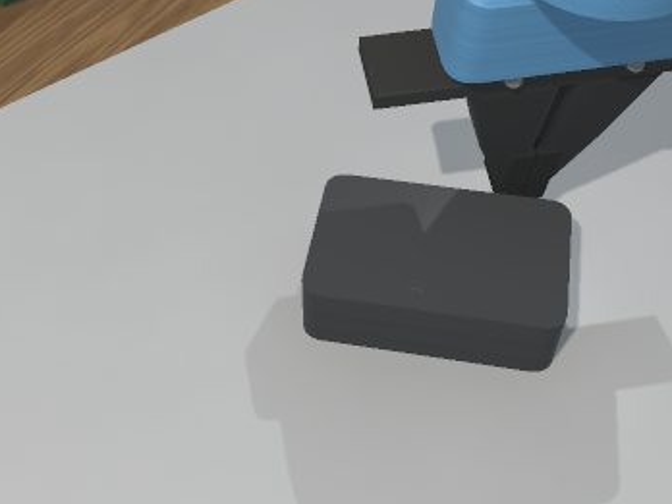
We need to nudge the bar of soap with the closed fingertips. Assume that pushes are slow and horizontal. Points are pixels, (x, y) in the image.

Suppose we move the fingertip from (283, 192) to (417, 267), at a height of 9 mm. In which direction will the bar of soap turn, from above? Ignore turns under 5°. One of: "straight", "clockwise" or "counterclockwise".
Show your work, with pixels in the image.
In the image, it goes mostly right.
The center of mass is at (436, 269). Projected to the push's height, it's at (435, 275).
The push's line passes through the center of mass.
Pushing right, through the center of mass, slides it with almost no turn.
Answer: straight
